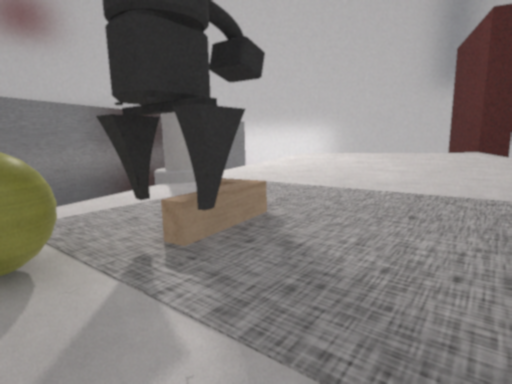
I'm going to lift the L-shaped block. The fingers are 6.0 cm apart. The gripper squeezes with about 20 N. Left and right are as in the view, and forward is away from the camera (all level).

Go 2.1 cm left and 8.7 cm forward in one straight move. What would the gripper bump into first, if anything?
The L-shaped block
